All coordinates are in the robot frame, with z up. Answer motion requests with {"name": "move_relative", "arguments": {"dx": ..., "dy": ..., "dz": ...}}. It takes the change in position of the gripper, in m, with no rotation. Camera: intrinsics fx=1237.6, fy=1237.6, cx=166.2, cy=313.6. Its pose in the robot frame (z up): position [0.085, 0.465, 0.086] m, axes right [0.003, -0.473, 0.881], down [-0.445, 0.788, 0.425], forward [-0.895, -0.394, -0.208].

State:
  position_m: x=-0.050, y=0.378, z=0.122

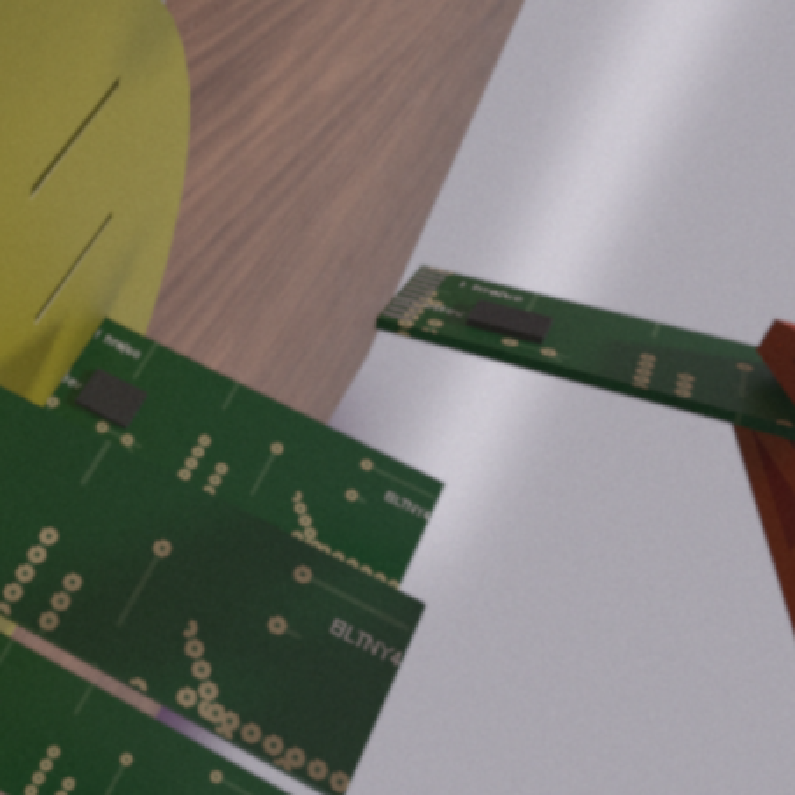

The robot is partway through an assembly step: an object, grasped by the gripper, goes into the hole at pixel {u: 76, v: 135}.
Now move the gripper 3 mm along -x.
{"name": "move_relative", "arguments": {"dx": -0.003, "dy": 0.000, "dz": 0.000}}
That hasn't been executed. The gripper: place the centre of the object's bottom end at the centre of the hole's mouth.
{"name": "move_relative", "arguments": {"dx": 0.012, "dy": 0.005, "dz": -0.044}}
